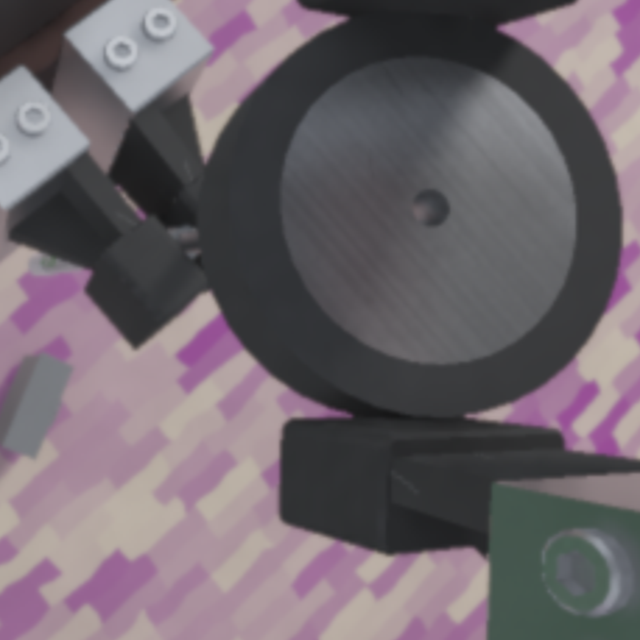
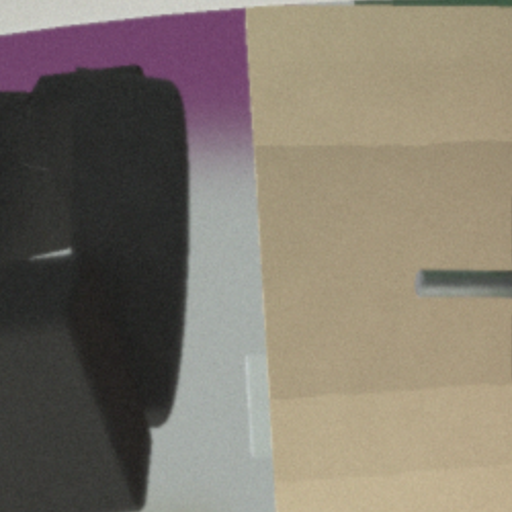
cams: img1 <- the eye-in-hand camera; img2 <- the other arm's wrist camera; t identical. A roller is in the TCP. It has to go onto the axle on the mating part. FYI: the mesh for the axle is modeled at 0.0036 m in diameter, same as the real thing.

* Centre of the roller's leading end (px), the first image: [378, 231]
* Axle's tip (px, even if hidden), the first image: [252, 233]
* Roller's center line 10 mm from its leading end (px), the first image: [427, 209]
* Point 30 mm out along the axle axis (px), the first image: [387, 213]
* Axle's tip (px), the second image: [417, 283]
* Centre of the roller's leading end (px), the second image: [166, 259]
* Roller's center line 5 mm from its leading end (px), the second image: [123, 256]
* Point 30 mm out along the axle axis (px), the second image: [174, 280]
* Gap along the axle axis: 30.9 mm
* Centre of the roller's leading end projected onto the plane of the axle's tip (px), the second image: [416, 263]
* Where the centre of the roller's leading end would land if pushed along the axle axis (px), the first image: [241, 247]

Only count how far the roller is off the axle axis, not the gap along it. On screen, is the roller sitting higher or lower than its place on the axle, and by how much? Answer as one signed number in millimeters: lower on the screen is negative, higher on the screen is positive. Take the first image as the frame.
-1.8 mm

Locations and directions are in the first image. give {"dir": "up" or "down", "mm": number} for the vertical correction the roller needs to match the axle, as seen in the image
{"dir": "up", "mm": 1.8}

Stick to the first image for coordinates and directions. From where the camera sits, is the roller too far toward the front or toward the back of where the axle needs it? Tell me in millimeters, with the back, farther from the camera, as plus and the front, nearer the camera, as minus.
-2.0 mm

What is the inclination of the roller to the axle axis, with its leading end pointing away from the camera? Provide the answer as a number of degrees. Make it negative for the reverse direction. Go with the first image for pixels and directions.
6.5

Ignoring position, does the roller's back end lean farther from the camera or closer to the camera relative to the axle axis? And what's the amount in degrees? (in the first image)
6.5° closer

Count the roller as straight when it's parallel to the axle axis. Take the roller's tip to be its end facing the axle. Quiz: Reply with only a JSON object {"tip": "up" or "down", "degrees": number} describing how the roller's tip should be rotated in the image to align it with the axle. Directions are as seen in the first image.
{"tip": "up", "degrees": 8.8}

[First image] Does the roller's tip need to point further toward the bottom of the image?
No
